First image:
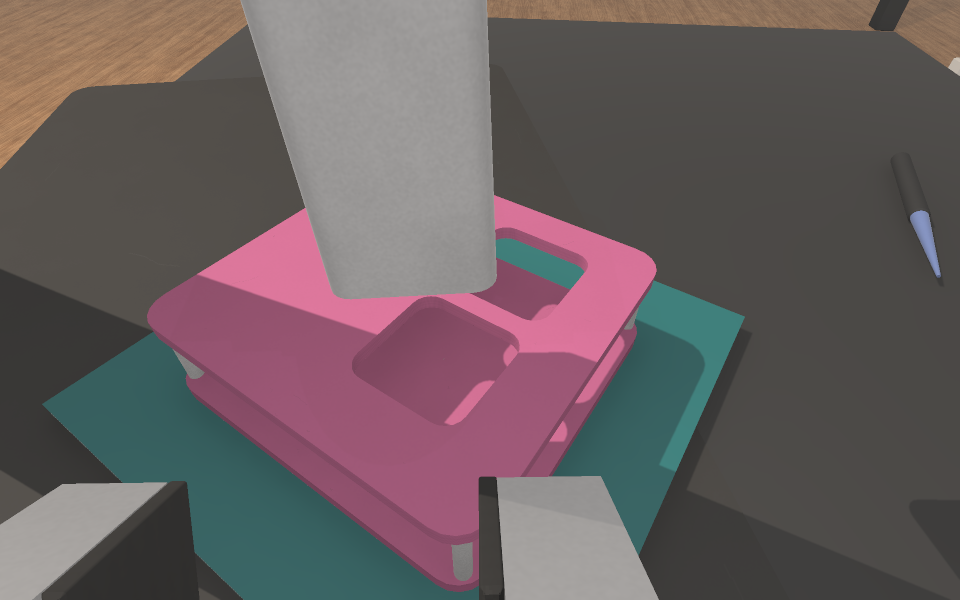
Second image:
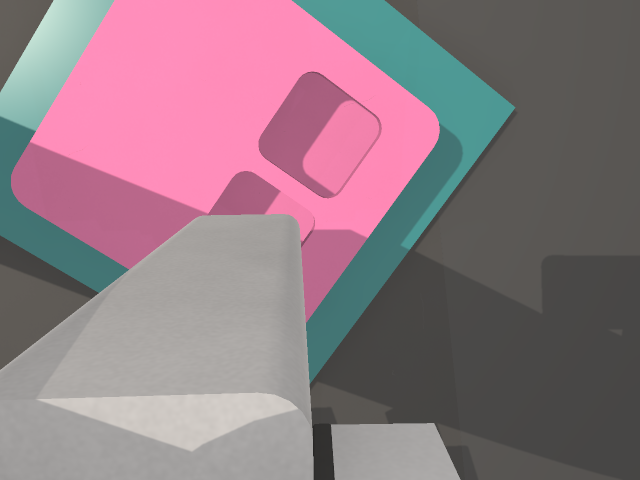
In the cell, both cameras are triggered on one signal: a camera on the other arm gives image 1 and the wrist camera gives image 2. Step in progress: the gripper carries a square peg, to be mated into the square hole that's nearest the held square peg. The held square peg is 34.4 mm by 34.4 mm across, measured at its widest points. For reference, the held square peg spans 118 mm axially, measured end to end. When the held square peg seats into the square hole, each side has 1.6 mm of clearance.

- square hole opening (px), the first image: (437, 353)
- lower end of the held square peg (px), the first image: (417, 245)
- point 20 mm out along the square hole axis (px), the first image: (433, 303)
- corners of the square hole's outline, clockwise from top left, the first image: (341, 367), (426, 290), (528, 341), (450, 434)
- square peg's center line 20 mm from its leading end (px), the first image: (404, 164)
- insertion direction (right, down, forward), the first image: [-0.01, 0.72, 0.69]
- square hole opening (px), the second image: (255, 231)
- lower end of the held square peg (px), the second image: (246, 268)
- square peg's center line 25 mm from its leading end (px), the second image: (237, 290)
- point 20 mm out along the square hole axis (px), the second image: (254, 242)
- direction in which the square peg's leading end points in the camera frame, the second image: [-0.04, -0.20, 0.98]
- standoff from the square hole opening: 41.6 mm
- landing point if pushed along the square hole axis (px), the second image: (249, 239)
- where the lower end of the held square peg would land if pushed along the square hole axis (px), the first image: (428, 362)
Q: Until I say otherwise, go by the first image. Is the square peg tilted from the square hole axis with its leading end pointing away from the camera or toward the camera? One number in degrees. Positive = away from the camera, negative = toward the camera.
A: -2
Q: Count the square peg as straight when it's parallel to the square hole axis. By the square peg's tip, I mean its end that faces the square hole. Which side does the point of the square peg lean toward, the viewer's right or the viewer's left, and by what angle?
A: The viewer's right, 3°
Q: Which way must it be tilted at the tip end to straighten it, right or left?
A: left
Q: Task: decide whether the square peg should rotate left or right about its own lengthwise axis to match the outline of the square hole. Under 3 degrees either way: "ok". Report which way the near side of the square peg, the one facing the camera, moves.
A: left
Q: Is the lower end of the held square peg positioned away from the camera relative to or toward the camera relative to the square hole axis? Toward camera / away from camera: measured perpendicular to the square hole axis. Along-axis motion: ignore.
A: toward
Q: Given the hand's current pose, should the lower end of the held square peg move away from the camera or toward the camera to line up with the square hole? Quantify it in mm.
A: 3.1 mm away
